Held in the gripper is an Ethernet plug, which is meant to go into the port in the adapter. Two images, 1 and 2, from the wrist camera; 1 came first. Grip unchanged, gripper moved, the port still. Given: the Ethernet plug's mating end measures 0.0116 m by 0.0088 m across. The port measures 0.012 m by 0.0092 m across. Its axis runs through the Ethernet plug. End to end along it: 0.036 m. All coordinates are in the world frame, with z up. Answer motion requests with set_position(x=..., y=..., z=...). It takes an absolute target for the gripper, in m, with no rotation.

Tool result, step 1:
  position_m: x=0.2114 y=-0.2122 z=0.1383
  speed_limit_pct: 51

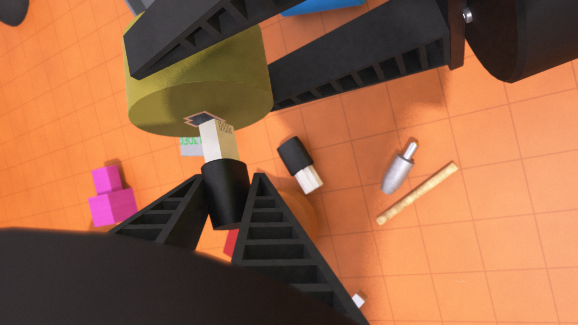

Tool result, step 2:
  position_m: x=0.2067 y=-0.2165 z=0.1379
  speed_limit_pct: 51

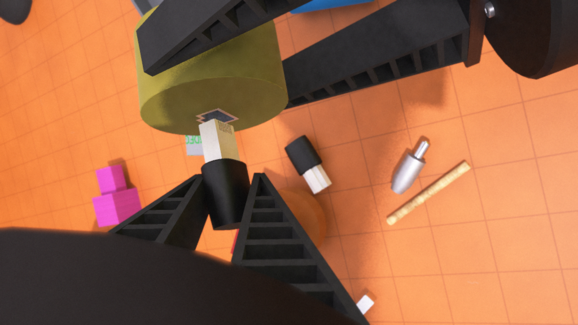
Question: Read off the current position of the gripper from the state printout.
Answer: x=0.2067 y=-0.2165 z=0.1379
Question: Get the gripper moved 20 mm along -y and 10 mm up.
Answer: set_position(x=0.2067, y=-0.2365, z=0.1479)
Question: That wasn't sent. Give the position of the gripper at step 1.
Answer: x=0.2114 y=-0.2122 z=0.1383
